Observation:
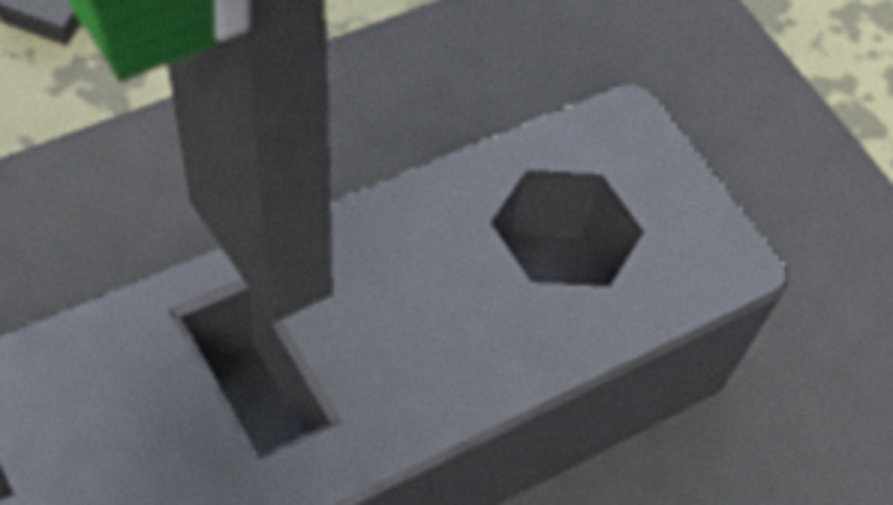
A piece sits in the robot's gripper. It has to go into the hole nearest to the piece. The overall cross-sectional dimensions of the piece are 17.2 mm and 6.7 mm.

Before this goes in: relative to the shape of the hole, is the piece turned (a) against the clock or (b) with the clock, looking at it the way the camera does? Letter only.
a
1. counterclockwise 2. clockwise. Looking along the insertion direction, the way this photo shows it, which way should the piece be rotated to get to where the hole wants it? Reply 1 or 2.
2
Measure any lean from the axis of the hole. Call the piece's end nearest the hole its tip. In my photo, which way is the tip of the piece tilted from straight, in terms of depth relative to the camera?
Toward the camera
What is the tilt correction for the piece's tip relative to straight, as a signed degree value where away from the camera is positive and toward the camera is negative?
+3°
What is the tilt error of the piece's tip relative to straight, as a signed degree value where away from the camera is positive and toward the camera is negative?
-3°
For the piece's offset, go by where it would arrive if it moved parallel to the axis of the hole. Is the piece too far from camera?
Yes
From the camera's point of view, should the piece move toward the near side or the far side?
Toward the near side.
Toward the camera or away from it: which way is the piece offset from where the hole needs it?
Away
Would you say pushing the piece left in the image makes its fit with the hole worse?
No
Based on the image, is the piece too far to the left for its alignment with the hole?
No
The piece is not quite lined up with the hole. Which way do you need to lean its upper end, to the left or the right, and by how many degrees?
To the right, 2°
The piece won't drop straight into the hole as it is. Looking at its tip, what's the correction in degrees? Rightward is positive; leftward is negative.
-2°
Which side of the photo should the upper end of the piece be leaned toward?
The right.
